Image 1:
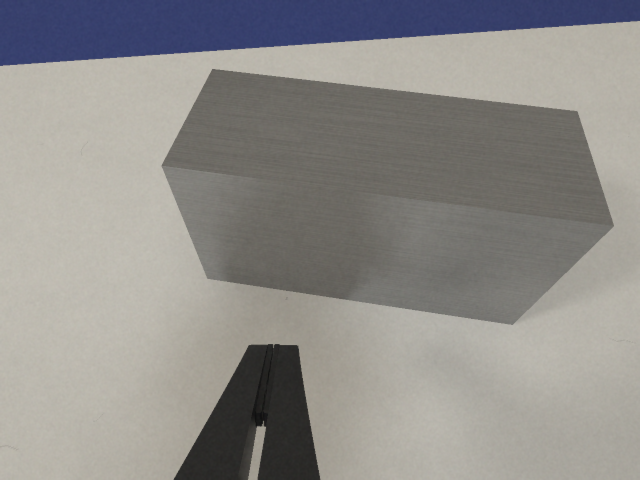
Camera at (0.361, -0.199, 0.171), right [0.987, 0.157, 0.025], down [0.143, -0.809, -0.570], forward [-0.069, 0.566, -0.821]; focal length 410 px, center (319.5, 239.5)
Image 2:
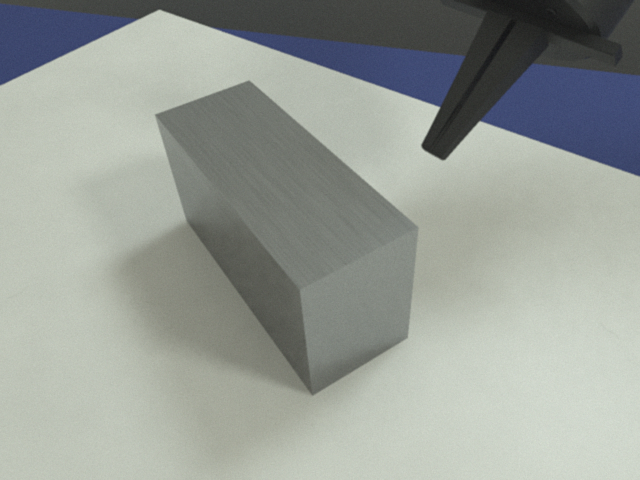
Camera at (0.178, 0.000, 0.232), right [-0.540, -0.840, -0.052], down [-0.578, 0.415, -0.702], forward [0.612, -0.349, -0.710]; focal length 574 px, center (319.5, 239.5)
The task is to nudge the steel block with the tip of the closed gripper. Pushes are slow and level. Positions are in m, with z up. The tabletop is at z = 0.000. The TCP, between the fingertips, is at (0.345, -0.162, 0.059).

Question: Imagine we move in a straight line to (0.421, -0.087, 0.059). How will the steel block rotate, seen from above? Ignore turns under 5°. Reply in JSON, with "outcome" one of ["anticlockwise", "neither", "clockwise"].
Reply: {"outcome": "anticlockwise"}

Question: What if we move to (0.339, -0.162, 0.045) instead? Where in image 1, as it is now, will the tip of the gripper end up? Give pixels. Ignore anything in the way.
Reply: (259, 363)

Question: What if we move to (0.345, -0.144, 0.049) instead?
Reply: (288, 307)
